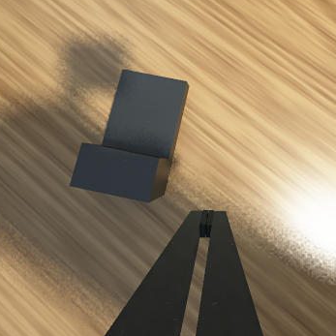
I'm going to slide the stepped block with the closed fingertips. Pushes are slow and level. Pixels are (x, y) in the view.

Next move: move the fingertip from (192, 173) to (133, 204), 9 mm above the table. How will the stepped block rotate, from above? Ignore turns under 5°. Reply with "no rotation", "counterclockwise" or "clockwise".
clockwise
